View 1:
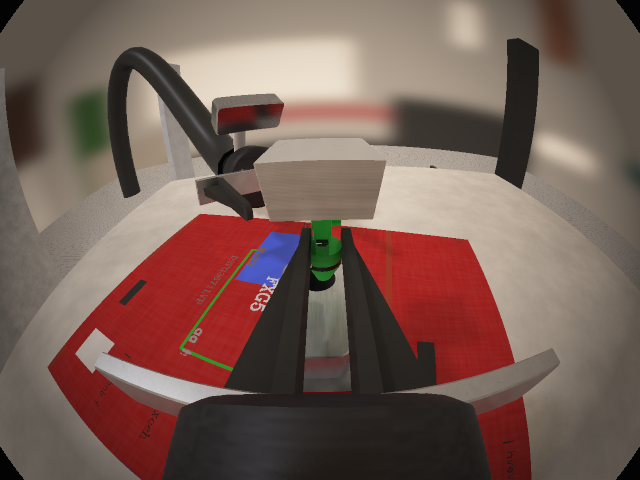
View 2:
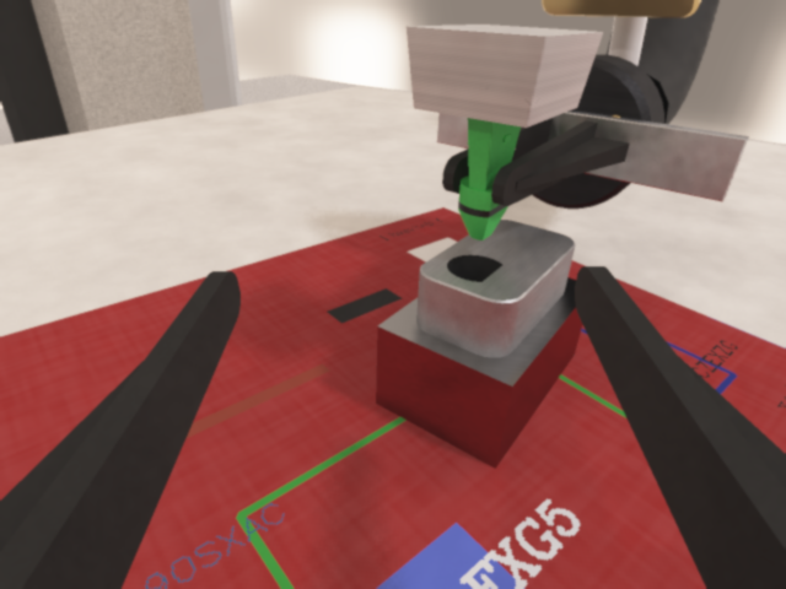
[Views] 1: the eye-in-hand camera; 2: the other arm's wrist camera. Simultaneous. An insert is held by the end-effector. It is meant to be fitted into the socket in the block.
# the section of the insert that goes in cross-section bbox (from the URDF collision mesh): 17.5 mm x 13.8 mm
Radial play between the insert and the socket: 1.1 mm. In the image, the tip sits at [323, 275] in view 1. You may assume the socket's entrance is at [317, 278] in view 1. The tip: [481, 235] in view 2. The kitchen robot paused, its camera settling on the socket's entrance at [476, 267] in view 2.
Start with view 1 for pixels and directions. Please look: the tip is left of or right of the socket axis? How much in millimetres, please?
Right, 3 mm
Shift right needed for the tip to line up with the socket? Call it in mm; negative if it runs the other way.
-3
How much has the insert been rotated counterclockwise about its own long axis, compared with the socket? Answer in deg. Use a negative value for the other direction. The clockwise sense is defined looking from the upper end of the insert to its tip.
0
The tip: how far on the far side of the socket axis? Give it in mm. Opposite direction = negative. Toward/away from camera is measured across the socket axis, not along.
-7
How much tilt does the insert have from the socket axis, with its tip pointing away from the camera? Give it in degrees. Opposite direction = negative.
0
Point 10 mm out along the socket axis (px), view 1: [316, 264]
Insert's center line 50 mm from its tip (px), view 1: [320, 176]
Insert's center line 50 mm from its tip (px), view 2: [502, 75]
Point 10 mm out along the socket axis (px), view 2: [480, 240]
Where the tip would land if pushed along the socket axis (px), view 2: [478, 257]
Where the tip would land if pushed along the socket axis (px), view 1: [323, 287]
